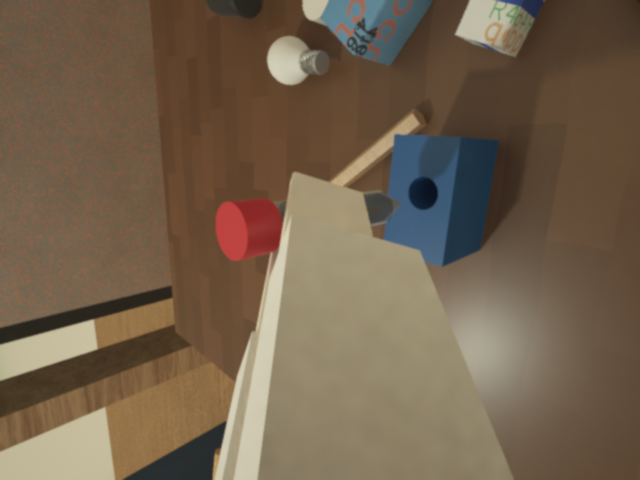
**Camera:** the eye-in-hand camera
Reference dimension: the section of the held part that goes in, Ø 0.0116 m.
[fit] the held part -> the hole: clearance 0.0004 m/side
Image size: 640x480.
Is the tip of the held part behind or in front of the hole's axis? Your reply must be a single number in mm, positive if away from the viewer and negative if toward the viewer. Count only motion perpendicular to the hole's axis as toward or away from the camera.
4.8
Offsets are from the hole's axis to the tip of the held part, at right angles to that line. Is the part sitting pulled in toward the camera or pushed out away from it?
Pushed out away from the camera, 4.8 mm.
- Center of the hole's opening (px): (422, 193)
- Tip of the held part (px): (396, 204)
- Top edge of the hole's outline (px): (420, 176)
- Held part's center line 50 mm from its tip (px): (289, 221)
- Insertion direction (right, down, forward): [0.70, -0.14, 0.70]
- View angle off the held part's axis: 34°
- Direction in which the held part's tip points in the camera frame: [0.70, -0.15, 0.70]
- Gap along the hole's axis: 10.8 mm
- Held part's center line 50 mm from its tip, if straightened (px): (289, 221)
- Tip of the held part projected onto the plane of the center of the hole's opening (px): (412, 201)
